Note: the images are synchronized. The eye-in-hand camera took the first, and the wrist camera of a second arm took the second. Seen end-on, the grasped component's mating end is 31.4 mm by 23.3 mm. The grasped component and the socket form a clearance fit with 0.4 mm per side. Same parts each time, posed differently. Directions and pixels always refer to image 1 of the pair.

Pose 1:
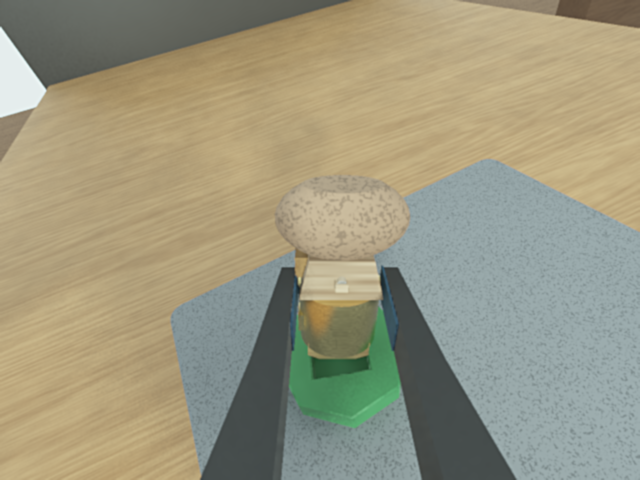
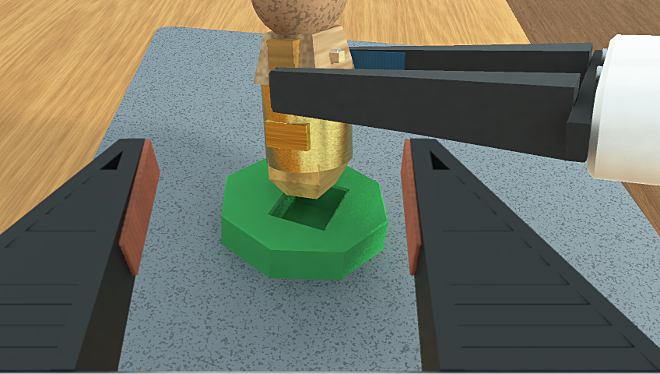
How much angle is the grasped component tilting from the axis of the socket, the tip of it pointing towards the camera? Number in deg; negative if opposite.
+10

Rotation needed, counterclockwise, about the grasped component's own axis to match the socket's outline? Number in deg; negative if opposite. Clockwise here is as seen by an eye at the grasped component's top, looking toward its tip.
+6

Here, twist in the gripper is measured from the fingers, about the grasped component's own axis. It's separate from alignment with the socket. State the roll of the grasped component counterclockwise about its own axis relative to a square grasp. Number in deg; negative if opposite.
0
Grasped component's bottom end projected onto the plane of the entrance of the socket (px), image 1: [338, 353]
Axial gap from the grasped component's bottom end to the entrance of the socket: 6.6 mm

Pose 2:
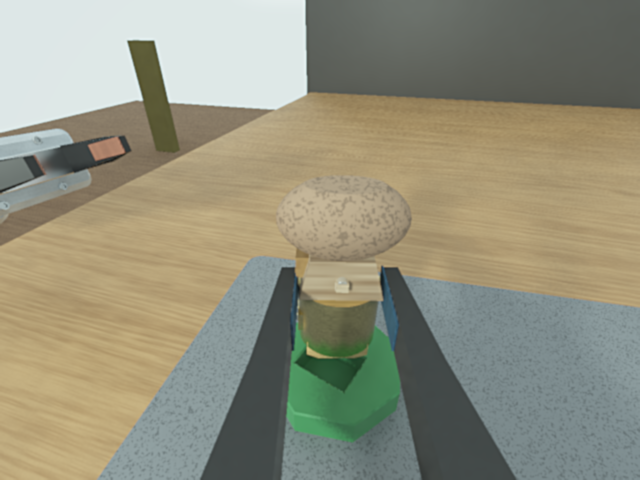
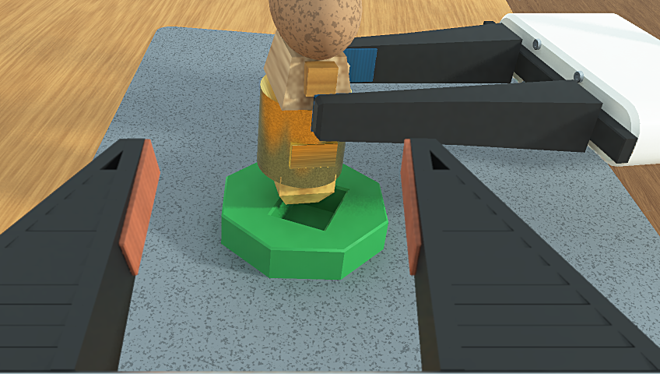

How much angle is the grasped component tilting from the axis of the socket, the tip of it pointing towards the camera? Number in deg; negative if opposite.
-1

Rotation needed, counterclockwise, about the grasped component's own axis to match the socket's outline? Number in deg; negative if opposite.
-34

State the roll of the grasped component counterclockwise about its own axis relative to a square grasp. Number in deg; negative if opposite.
0
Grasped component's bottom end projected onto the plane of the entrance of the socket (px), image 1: [335, 351]
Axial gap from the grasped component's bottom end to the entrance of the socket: 4.0 mm

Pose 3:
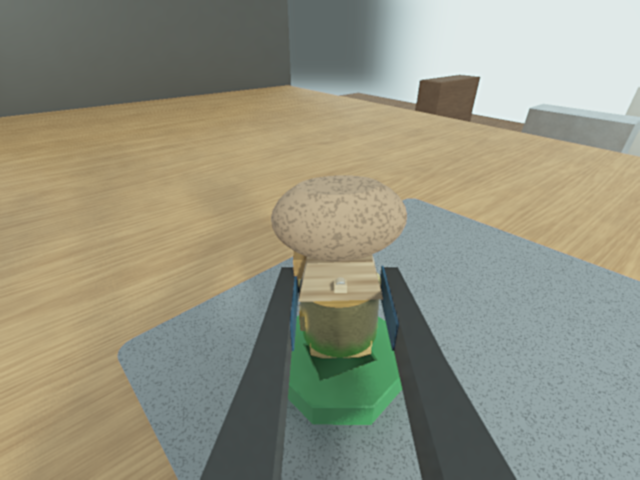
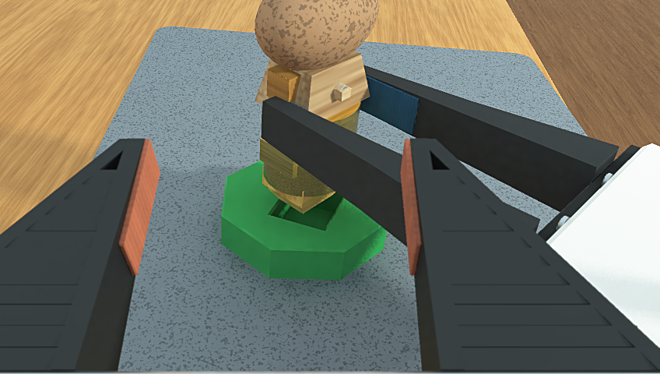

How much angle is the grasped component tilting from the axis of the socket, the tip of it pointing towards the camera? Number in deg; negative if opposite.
-1

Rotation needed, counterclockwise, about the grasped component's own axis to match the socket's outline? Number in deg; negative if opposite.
+22

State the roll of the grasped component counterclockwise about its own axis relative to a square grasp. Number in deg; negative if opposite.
0
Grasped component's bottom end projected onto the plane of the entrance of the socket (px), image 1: [339, 347]
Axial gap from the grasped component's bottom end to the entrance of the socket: 0.6 mm

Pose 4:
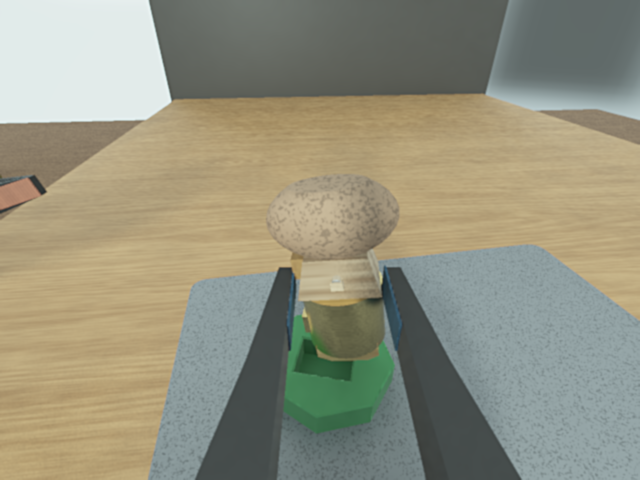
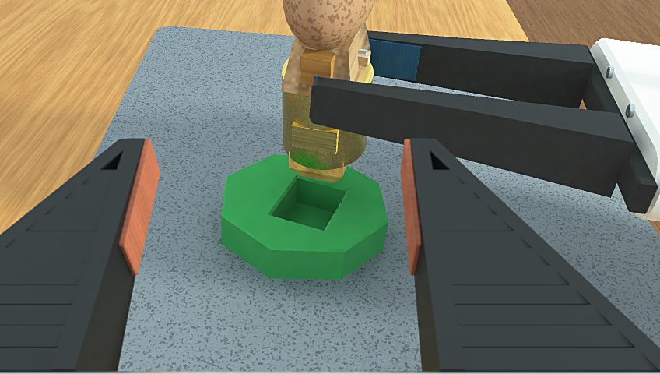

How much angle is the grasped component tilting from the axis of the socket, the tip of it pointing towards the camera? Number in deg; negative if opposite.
+1

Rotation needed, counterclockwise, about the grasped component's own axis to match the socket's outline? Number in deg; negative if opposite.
-6

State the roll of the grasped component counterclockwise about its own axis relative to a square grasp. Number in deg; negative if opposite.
-5
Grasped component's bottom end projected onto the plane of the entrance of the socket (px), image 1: [349, 361]
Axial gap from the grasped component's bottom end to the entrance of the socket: 10.6 mm
